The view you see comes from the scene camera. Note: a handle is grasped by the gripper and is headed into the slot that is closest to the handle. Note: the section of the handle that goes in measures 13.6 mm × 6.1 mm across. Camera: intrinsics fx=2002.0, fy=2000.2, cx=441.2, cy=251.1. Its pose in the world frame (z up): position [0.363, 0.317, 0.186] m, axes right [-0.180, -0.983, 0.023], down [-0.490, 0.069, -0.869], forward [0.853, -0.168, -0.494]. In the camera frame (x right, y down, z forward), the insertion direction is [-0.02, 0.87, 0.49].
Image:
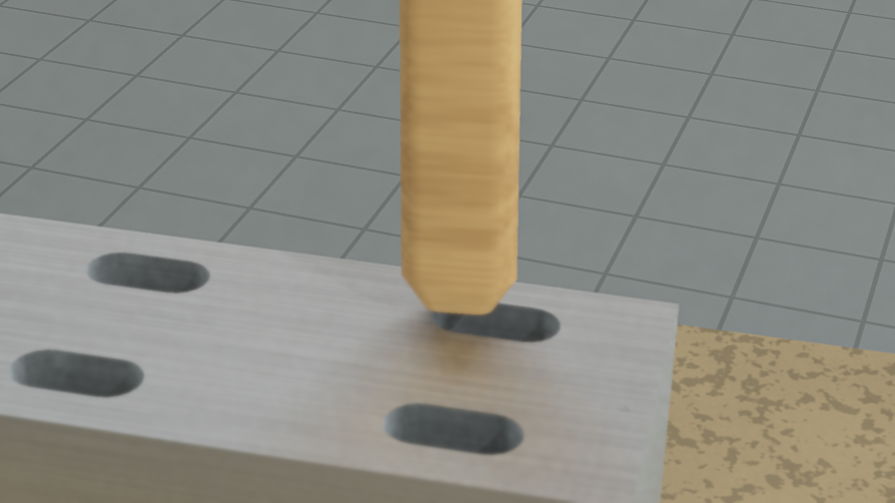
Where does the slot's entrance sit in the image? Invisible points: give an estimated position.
(495, 320)
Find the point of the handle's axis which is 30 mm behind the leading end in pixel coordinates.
(460, 62)
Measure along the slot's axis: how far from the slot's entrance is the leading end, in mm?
1.1 mm
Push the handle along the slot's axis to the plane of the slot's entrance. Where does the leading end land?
(458, 314)
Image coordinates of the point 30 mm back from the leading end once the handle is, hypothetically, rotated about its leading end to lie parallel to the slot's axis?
(466, 73)
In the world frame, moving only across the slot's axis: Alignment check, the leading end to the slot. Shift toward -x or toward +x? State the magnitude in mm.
-x, 1.9 mm
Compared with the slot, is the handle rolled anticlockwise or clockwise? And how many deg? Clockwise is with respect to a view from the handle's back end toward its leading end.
anticlockwise, 3.0°
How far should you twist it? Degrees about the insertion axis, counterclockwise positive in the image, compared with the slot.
-3.0
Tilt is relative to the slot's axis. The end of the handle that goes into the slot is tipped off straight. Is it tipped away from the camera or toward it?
toward
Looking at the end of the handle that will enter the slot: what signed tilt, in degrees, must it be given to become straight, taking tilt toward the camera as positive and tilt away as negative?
-6.3°
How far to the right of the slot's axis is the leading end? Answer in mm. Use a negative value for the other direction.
-4.4
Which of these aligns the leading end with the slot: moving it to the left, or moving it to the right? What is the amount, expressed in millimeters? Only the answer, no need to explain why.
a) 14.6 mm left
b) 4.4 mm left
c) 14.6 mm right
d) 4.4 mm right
d
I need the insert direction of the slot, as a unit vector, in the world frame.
[0.00, 0.00, -1.00]
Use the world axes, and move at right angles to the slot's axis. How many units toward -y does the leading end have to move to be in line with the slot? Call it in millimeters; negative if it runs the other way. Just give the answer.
+4.0
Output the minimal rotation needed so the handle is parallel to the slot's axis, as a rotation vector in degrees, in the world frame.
[0, -7, 0]
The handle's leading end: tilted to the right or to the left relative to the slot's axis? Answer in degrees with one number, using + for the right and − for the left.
+1.5
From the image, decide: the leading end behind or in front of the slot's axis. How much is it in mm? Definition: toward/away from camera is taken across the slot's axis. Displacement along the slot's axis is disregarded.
behind, 1.0 mm
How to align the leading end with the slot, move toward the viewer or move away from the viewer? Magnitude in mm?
toward, 1.0 mm
